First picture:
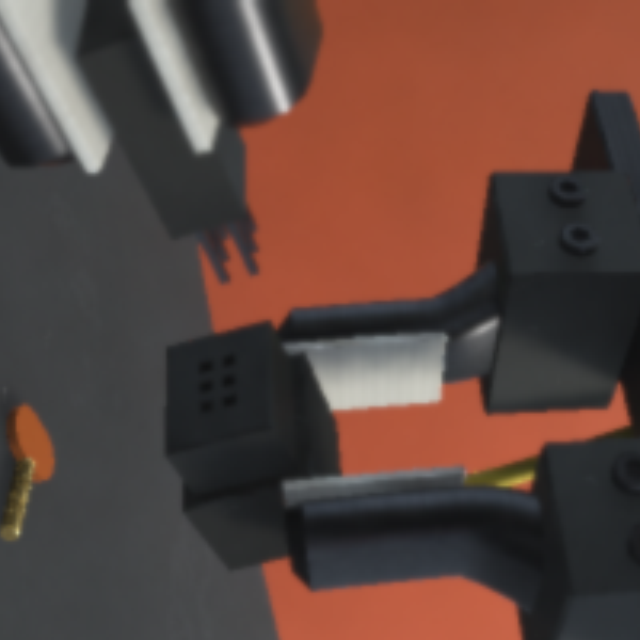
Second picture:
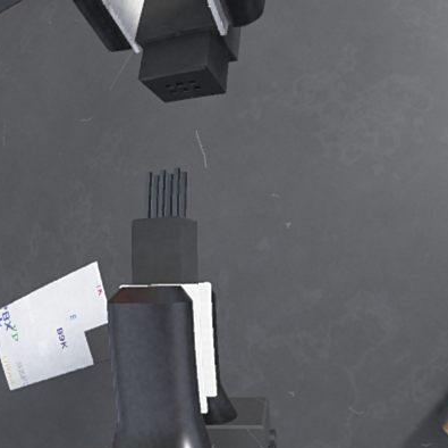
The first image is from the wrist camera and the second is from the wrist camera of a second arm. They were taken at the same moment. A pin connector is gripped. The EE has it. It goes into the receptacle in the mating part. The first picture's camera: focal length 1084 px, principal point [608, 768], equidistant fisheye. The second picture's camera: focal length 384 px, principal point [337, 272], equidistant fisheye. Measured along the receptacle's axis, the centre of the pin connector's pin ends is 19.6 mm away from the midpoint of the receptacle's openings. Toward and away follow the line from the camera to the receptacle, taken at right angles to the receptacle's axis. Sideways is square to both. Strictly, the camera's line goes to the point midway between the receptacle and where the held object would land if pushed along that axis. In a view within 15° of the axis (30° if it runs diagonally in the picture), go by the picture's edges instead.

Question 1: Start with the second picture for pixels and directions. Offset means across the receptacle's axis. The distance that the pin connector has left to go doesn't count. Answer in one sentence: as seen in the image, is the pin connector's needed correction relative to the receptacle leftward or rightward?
Its needed correction is rightward.

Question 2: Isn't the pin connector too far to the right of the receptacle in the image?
No

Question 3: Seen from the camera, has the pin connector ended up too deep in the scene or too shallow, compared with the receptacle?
Too shallow

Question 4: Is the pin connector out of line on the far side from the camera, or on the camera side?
On the camera side, 9.0 mm.
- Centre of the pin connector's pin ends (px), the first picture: [239, 254]
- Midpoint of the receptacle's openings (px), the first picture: [216, 383]
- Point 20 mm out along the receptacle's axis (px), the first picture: [142, 256]
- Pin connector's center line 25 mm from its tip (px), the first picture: [132, 27]
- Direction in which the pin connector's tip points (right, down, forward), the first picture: [0.03, 0.25, 0.97]
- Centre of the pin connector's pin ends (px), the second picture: [166, 172]
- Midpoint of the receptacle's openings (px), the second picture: [182, 87]
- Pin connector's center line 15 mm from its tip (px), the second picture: [165, 268]
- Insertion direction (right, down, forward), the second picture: [-0.02, -1.00, 0.00]
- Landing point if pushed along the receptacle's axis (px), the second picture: [177, 63]
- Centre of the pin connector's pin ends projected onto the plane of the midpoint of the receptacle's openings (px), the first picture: [301, 384]
